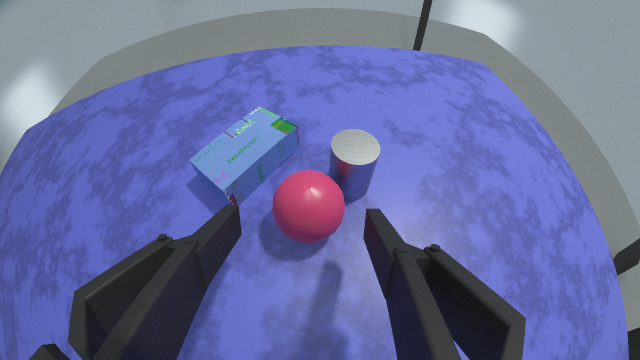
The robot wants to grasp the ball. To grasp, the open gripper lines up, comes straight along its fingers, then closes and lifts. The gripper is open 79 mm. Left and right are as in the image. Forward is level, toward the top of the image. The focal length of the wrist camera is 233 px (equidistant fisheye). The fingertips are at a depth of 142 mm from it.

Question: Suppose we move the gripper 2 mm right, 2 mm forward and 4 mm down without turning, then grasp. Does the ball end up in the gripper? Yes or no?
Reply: No

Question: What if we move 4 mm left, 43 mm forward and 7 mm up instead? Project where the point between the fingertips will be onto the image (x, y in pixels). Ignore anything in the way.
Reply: (297, 162)

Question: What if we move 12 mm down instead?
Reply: (302, 230)
